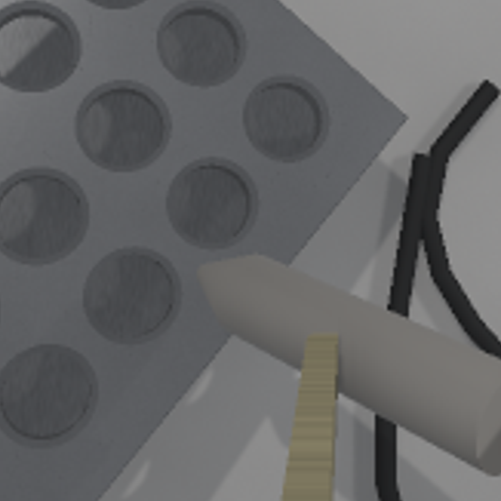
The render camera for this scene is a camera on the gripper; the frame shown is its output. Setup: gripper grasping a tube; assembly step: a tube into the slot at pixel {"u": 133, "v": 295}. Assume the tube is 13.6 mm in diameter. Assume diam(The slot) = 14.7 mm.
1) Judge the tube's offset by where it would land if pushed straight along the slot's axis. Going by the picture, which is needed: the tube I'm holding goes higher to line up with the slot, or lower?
lower
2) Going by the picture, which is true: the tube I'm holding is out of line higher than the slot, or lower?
higher
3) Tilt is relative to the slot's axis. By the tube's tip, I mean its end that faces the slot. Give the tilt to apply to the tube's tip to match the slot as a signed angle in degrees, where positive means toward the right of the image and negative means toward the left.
+28°
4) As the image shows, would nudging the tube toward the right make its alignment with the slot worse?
Yes
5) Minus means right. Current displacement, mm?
-11 mm
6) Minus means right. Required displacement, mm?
11 mm
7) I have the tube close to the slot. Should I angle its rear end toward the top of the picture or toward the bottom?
Top
